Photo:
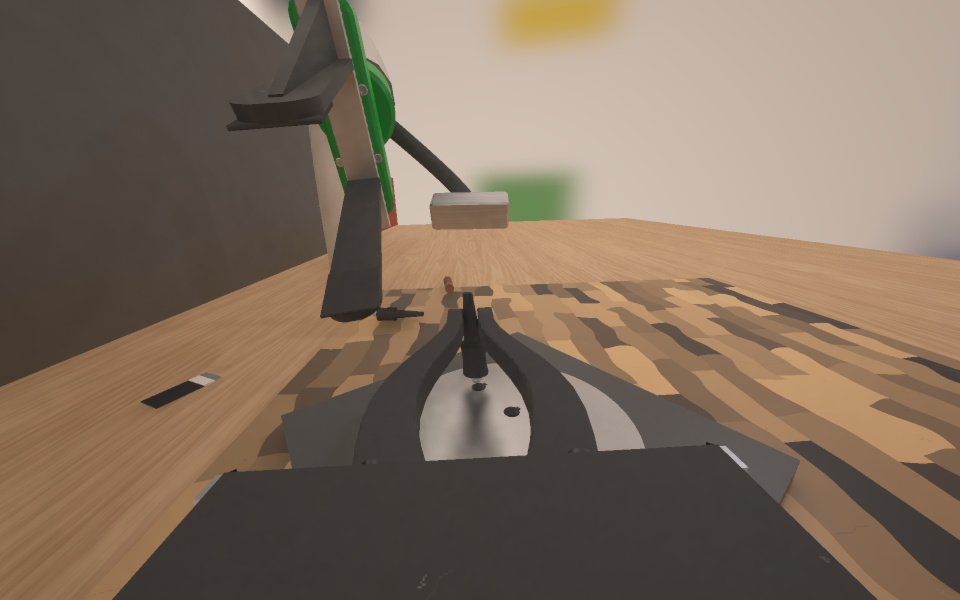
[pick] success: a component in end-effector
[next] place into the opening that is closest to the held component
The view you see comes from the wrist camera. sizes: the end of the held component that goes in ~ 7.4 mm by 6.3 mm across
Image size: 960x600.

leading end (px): [476, 381]
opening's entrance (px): [478, 386]
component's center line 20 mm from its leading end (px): [472, 344]
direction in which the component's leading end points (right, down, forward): [0.09, 0.96, 0.25]
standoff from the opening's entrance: 0.0026 m
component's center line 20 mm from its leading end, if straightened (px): [475, 345]
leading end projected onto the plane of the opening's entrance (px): [476, 385]
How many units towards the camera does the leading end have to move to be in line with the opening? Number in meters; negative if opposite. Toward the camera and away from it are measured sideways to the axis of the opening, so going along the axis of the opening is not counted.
+0.0011
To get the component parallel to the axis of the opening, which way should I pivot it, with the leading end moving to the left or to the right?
left
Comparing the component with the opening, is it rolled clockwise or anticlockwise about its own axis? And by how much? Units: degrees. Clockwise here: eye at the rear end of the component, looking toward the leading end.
Hard to tell from this view: probably between 27° clockwise and 1° anticlockwise. A closer look or another angle would help.
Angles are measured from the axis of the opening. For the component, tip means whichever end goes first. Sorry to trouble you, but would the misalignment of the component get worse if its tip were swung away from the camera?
No
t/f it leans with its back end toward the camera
false
